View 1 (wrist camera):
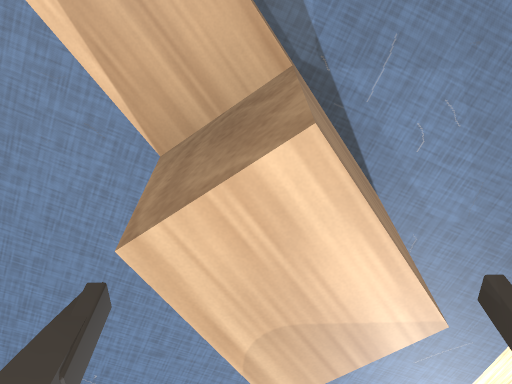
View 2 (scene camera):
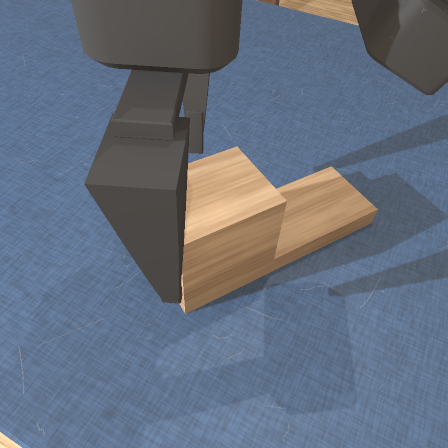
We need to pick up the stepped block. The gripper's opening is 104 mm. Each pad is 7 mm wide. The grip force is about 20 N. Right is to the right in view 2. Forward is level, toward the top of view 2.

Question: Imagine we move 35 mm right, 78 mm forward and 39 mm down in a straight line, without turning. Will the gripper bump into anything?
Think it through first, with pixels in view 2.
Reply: Path of the gripper's tip: (185, 213) to (239, 172)
Height above the table: 51 mm to 12 mm
After 19 mm, a finger hits the stepped block at (182, 274).
Answer: Yes.
